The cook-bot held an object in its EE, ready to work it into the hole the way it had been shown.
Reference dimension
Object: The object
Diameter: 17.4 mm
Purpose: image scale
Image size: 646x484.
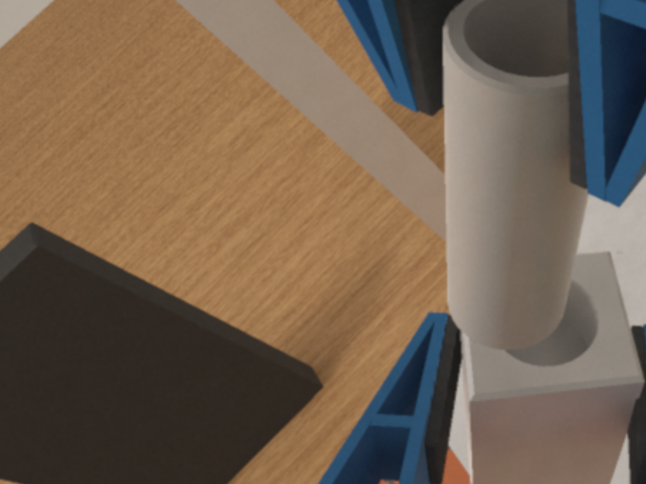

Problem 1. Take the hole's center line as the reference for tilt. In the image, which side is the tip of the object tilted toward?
Left
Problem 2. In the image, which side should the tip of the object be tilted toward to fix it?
Right
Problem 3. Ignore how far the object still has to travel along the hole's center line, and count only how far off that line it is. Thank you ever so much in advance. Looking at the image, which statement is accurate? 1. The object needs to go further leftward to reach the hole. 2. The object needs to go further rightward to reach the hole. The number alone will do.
2
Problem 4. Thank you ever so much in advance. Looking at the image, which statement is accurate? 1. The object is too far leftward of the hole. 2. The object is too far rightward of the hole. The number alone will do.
1
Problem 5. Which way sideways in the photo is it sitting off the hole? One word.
left
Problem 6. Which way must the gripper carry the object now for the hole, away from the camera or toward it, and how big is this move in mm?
Away from the camera, 7.8 mm.
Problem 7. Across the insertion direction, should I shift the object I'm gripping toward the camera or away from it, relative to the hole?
I should shift it away from the camera.
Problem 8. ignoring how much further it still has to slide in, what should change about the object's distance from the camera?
make it farther
